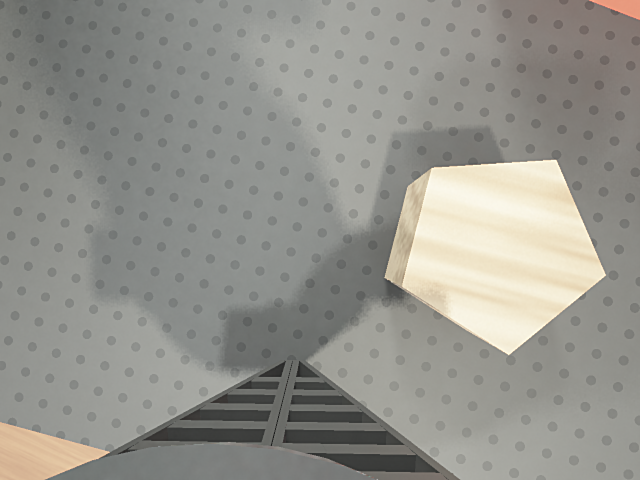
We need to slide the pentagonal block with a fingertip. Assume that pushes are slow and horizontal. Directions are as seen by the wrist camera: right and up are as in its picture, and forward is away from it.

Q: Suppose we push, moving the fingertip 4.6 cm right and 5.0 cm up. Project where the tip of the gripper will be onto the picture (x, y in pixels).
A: (447, 208)

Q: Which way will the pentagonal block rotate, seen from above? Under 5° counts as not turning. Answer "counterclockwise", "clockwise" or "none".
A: clockwise
